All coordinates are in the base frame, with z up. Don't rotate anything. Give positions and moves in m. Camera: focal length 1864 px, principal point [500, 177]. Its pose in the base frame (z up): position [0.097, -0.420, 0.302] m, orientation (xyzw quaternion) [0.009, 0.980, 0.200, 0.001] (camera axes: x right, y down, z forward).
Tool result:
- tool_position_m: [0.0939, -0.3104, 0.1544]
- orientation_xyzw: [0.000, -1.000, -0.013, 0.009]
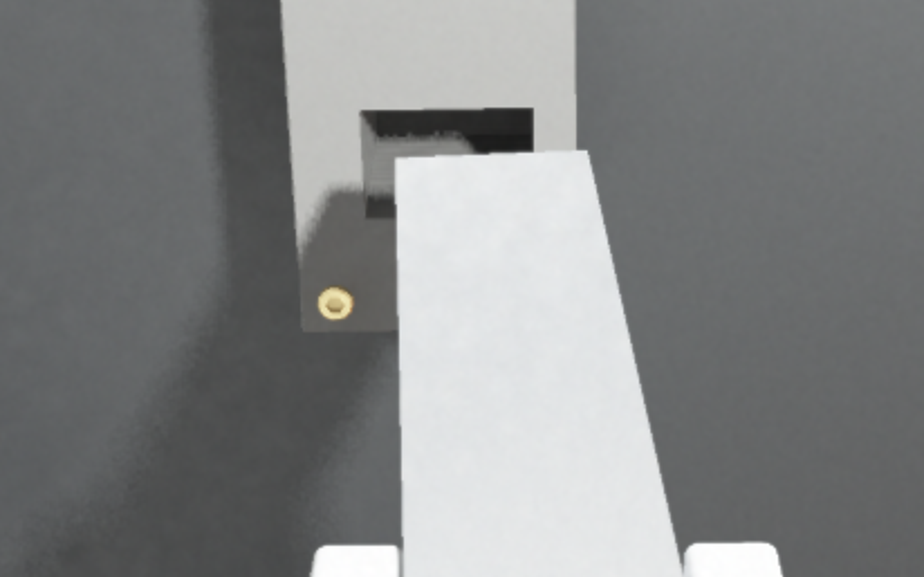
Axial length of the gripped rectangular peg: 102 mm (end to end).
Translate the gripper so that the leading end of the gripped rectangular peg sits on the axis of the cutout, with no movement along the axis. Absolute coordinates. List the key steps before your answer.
Now at [0.0939, -0.3104, 0.1544]
Move by [0.0067, 0.0050, 0.0000]
x: 0.0939 + 0.0067 = 0.1006
y: -0.3104 + 0.0050 = -0.3054
z: 0.1544 + 0.0000 = 0.1544
Answer: [0.1006, -0.3054, 0.1544]

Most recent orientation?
[0.000, -1.000, -0.013, 0.009]

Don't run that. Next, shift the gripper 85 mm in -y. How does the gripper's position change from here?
[0.0000, -0.0850, 0.0000]
